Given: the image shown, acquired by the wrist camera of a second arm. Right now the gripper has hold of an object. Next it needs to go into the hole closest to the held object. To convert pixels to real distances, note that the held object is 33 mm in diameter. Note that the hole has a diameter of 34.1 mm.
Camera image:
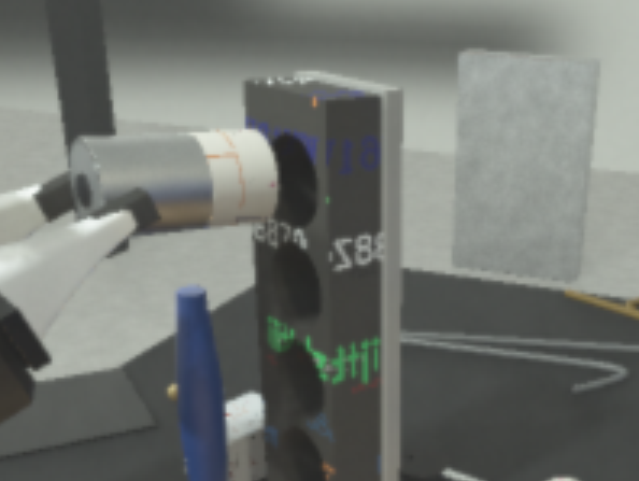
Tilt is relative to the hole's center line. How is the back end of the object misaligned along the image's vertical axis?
Tilted up

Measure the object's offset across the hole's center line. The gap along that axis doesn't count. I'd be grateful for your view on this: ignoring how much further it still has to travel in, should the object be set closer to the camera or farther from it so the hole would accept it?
closer

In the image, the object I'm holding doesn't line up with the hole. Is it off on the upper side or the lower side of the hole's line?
upper

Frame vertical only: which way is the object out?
Toward the top
